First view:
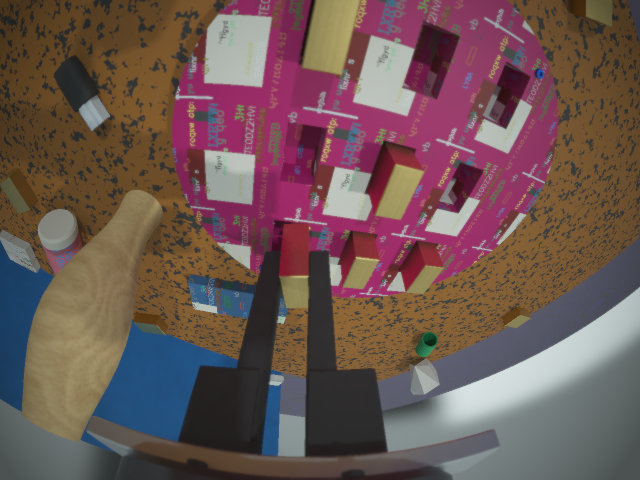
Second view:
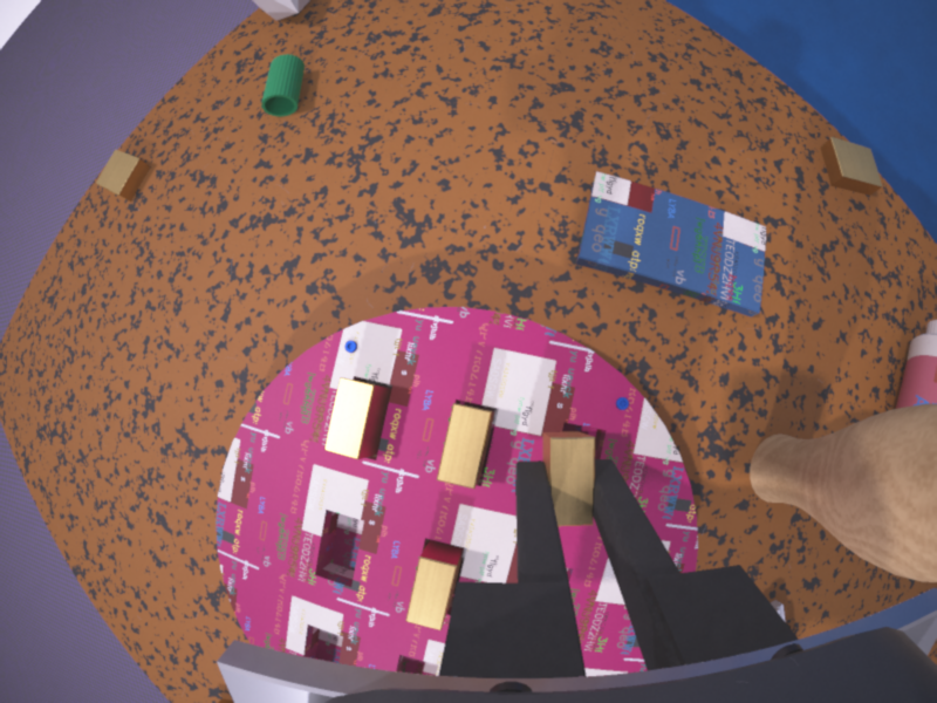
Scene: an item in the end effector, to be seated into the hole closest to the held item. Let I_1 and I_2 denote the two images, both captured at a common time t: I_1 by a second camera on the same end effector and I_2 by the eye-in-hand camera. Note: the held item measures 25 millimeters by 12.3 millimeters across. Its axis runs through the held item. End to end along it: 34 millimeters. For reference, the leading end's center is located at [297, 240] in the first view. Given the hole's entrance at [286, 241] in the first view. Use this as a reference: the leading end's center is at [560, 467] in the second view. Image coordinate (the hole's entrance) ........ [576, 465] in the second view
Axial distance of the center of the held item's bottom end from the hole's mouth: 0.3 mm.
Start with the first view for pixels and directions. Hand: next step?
Twist the item 12° clockwise, as seen from its tail end. Shift the item 6 mm left and 1 mm away from the camera. Then guide it straight in.
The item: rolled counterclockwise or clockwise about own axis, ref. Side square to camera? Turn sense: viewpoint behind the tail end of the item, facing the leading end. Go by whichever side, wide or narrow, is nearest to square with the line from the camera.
counterclockwise
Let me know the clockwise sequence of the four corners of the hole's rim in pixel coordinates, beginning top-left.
[274, 219], [305, 224], [297, 260], [270, 256]
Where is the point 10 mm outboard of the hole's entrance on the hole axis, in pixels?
[285, 255]
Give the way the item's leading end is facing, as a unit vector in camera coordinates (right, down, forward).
[-0.02, -0.72, 0.70]
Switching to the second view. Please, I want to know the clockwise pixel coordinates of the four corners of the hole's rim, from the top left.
[564, 421], [606, 430], [588, 507], [546, 500]
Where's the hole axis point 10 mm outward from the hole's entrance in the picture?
[581, 468]
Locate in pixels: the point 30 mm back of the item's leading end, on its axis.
[570, 480]
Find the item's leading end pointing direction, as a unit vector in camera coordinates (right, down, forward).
[0.10, 0.13, 0.99]
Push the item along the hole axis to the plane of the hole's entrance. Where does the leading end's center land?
[560, 467]
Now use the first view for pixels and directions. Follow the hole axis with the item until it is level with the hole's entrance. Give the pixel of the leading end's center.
[297, 240]
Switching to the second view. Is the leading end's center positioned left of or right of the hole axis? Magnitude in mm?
left, 6 mm
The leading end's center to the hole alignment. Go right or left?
right
